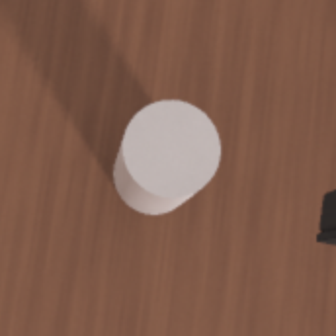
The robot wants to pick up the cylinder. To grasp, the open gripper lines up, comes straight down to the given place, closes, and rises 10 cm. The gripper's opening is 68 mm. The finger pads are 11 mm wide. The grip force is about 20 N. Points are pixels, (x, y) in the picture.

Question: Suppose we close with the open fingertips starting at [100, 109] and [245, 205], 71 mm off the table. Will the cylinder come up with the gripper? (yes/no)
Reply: yes
